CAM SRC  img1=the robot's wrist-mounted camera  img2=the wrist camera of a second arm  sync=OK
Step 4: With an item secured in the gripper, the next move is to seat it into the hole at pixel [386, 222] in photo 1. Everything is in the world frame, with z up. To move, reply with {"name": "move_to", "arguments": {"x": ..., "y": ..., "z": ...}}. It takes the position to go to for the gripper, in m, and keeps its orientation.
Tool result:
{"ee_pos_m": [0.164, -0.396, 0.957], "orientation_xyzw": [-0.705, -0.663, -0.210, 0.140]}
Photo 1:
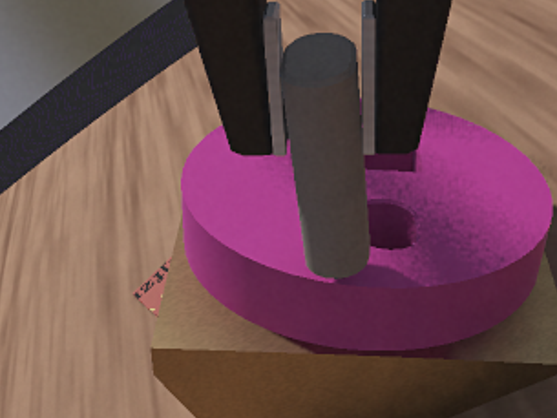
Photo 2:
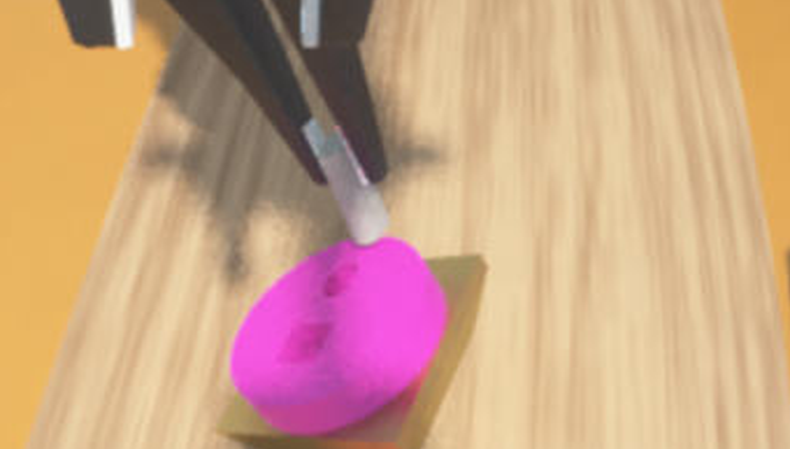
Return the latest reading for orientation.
[-0.705, -0.663, -0.210, 0.140]
